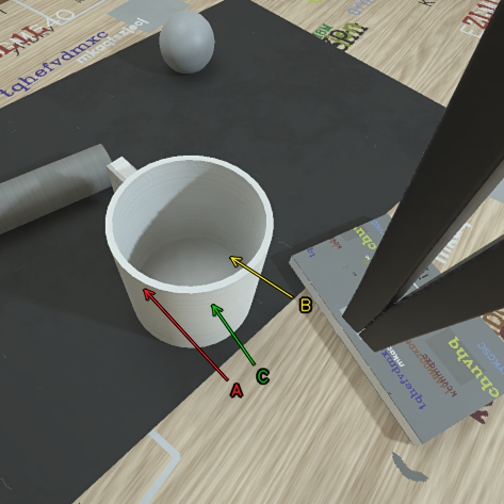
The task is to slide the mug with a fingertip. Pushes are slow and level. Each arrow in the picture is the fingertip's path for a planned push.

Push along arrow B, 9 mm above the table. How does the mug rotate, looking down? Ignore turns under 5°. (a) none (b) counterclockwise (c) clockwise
b
